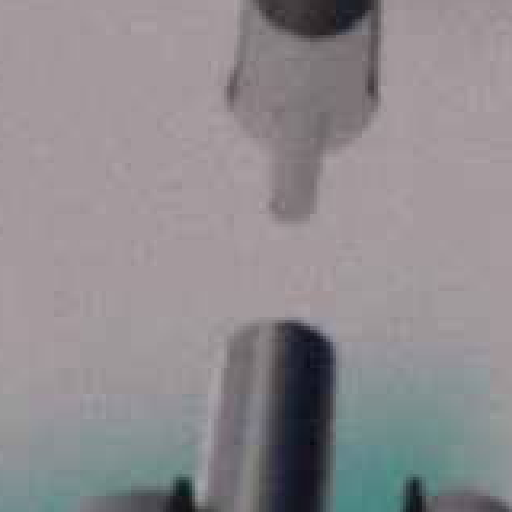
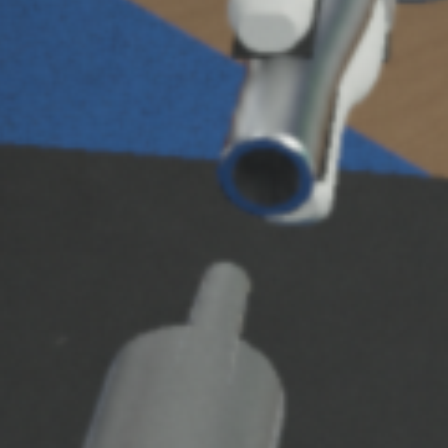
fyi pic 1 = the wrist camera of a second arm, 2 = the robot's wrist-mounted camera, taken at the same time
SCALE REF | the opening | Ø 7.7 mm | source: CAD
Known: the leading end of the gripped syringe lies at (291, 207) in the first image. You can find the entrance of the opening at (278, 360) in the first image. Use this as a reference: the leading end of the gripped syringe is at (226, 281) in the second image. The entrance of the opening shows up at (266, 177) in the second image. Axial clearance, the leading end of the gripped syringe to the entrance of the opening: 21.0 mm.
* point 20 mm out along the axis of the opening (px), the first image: (293, 224)
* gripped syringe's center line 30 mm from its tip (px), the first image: (308, 46)
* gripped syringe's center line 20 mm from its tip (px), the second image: (194, 400)
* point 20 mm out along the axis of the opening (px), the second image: (241, 276)
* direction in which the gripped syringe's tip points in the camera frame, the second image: [0.04, -0.53, 0.85]
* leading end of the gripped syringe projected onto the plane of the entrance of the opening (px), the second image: (253, 176)
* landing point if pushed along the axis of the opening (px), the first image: (276, 349)
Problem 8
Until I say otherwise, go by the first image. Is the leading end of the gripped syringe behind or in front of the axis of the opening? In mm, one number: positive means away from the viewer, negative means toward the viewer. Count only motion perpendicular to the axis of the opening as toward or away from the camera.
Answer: -1
